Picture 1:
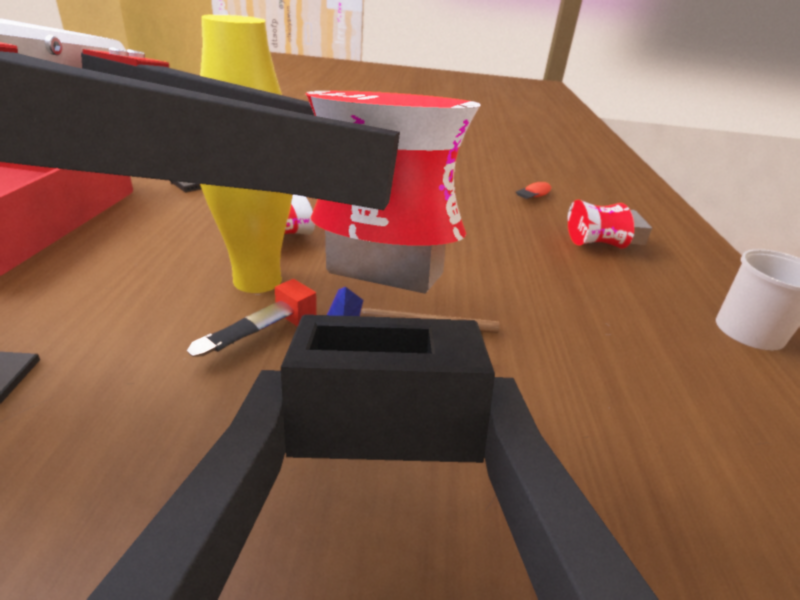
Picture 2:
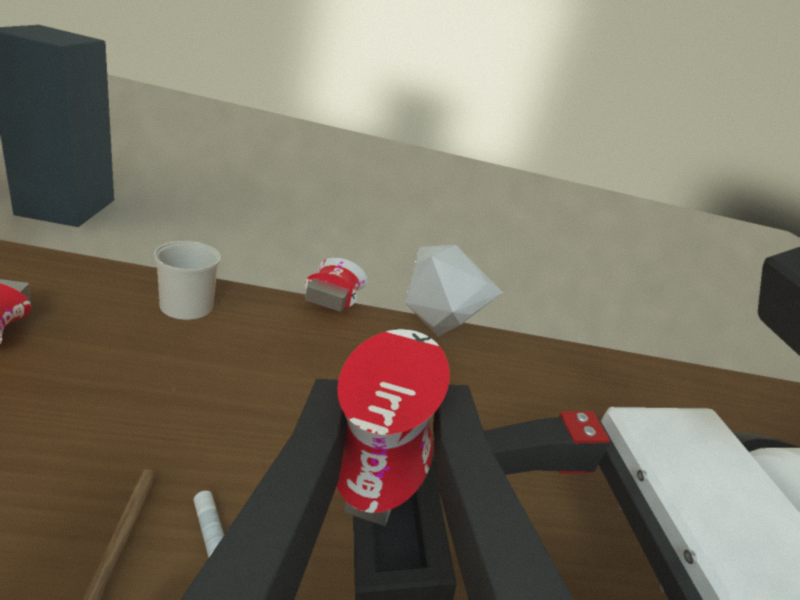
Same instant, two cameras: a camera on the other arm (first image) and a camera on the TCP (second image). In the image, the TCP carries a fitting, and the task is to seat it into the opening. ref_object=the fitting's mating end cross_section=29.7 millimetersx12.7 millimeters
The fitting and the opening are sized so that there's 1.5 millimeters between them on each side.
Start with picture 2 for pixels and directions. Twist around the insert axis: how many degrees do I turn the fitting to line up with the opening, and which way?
22°, counterclockwise
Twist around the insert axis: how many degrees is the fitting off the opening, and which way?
22°, clockwise
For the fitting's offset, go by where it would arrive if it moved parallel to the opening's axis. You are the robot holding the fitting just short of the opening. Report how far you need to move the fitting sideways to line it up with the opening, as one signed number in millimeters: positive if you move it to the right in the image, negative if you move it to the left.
+6.2 mm
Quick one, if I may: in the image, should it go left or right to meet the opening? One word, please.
right
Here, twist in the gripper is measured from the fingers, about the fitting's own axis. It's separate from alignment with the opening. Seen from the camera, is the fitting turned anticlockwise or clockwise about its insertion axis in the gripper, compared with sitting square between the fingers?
Clockwise
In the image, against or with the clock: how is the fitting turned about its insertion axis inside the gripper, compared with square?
with the clock
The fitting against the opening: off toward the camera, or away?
away
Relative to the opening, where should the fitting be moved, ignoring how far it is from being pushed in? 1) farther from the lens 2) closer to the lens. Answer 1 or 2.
2
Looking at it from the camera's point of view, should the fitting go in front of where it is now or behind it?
front
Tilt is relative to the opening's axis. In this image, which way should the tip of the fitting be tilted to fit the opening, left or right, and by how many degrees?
Right, 4 degrees
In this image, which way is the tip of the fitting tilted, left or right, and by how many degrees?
Left, 4 degrees
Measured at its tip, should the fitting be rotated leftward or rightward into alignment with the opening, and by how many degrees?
Rightward, 4°
